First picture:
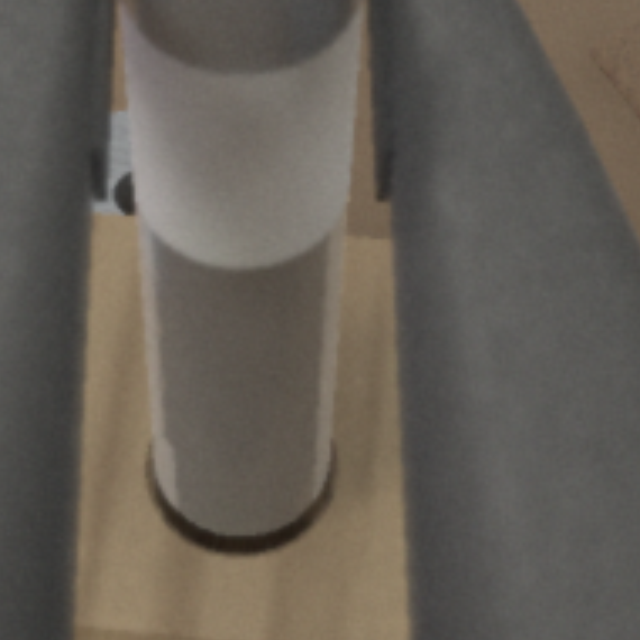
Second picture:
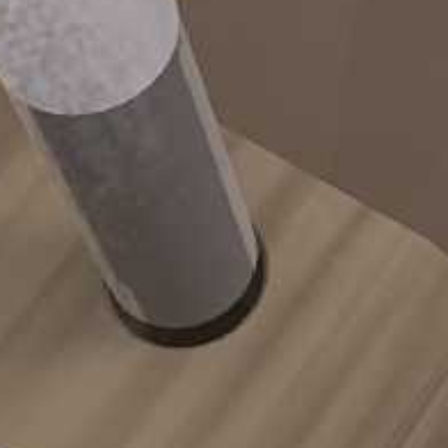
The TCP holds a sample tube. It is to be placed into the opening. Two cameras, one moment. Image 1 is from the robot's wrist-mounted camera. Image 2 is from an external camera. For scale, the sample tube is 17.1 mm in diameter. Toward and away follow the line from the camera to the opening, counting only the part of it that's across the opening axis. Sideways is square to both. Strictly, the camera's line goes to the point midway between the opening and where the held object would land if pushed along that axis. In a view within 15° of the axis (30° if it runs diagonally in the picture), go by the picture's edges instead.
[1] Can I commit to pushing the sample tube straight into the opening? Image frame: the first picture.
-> Yes. It's lined up and straight, so slide it straight in.
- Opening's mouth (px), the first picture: (241, 466)
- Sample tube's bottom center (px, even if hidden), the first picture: (241, 458)
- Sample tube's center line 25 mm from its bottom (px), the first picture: (241, 332)
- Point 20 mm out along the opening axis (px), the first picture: (241, 369)
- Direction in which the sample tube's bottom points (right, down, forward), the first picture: [-0.03, 0.62, 0.79]
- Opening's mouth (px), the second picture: (185, 272)
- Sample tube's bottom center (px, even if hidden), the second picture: (183, 261)
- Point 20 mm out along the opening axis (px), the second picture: (152, 195)
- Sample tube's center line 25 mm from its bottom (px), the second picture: (139, 159)
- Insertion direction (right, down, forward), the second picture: [0.04, 0.50, 0.87]
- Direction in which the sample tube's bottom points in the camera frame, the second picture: [0.04, 0.50, 0.87]
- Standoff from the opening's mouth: 3 mm
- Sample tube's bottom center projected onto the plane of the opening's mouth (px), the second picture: (187, 270)
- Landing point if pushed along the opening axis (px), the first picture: (241, 470)
